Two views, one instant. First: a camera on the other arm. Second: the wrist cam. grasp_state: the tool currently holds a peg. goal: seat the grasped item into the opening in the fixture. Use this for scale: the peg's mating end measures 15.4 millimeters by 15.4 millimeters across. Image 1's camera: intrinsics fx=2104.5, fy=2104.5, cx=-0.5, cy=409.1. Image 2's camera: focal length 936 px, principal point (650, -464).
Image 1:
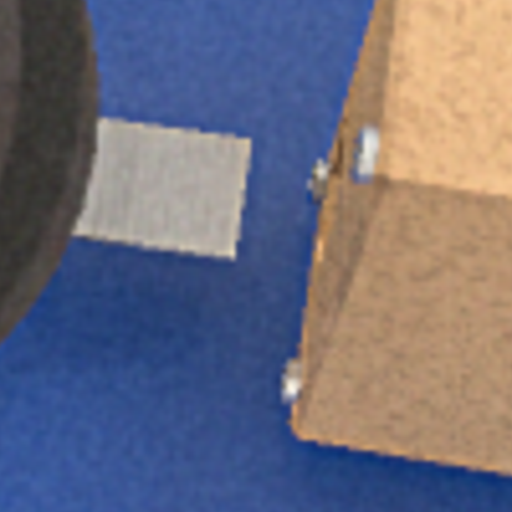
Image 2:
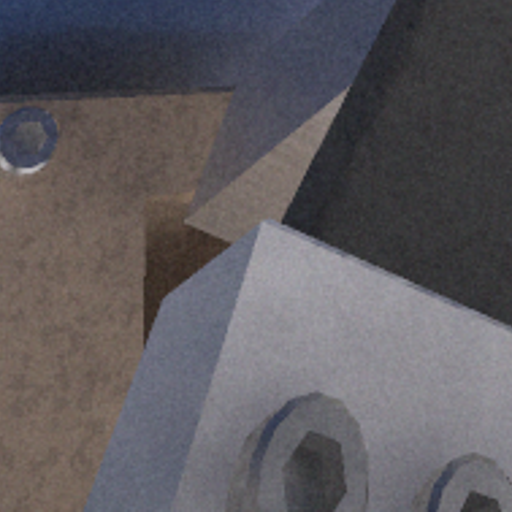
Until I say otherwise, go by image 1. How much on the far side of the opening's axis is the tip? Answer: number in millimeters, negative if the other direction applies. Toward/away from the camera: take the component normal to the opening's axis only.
4
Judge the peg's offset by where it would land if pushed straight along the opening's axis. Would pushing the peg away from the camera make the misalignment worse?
Yes
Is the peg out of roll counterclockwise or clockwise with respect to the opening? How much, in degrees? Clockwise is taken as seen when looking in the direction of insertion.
Clockwise, 27 deg
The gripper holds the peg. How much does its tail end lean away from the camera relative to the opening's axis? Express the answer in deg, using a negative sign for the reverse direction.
0
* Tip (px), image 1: (240, 201)
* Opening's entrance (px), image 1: (332, 196)
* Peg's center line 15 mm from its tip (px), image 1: (128, 185)
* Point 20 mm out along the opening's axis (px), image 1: (179, 171)
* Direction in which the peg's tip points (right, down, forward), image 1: [0.99, 0.15, -0.07]
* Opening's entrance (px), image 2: (217, 272)
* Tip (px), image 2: (276, 171)
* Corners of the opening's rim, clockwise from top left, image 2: (145, 197), (277, 181), (288, 346), (142, 384)
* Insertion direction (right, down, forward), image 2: [-0.71, 0.65, 0.29]
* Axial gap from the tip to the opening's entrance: 11 mm
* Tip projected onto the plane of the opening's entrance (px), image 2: (216, 217)
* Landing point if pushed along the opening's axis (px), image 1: (326, 215)
